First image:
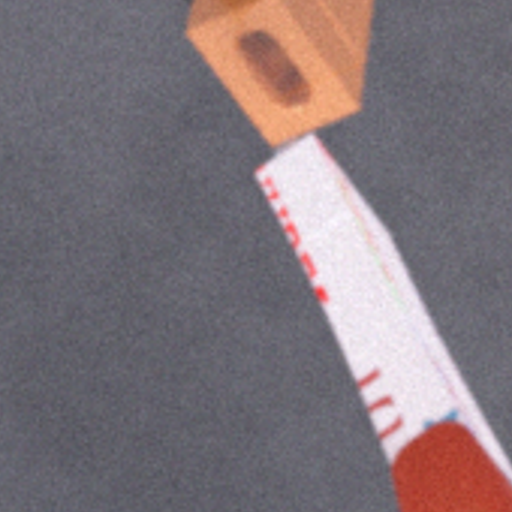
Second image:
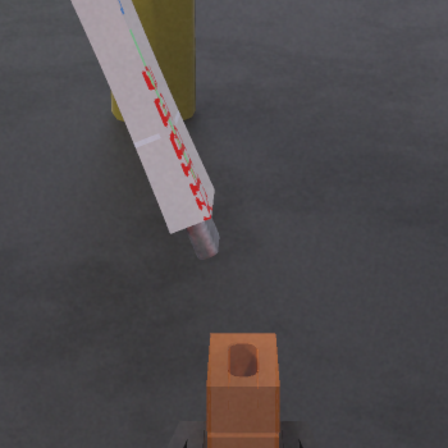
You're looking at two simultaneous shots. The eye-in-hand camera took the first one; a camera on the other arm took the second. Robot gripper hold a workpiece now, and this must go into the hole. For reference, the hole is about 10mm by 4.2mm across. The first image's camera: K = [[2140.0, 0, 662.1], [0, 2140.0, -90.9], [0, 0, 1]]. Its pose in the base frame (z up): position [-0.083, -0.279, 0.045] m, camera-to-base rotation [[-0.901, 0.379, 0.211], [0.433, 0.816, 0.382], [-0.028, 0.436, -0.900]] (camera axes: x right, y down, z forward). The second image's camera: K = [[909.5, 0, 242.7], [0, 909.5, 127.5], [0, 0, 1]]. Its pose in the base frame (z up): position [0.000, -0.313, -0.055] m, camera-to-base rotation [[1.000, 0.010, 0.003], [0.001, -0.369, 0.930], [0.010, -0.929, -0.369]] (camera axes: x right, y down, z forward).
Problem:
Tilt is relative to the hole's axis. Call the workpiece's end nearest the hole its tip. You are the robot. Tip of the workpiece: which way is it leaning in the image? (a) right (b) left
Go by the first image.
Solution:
b
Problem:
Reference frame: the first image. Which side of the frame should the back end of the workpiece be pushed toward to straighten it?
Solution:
Left
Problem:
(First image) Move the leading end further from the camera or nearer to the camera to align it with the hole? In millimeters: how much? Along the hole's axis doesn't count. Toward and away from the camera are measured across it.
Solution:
2 mm further
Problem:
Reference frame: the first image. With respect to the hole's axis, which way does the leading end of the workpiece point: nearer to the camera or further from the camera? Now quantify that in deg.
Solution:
13.2° further
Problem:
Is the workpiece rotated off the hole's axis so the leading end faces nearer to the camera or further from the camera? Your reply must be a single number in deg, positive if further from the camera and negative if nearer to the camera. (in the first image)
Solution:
+13.2
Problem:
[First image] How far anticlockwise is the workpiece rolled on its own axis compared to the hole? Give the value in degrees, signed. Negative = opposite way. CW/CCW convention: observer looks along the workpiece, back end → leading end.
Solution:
0.0
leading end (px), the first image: (307, 172)
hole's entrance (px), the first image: (273, 71)
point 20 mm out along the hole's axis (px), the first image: (248, 206)
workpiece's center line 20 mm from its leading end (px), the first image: (365, 287)
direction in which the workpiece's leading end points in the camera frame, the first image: [-0.38, -0.37, 0.85]
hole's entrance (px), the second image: (243, 358)
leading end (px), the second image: (209, 247)
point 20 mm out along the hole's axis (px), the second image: (243, 226)
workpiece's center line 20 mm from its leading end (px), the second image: (153, 118)
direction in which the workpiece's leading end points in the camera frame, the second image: [0.37, 0.91, 0.20]
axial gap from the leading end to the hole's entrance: 16 mm
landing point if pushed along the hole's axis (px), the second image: (210, 353)
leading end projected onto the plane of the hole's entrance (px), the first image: (323, 63)
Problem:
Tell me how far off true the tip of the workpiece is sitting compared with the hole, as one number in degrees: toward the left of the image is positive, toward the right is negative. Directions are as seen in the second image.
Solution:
-21.8°
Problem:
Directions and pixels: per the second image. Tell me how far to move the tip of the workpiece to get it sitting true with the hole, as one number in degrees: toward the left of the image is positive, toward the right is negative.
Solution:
21.8°
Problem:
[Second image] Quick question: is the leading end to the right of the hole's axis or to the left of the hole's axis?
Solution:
left
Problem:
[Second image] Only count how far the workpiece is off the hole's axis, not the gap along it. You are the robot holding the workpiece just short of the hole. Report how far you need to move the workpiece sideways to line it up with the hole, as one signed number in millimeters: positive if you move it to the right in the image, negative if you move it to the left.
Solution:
+5 mm
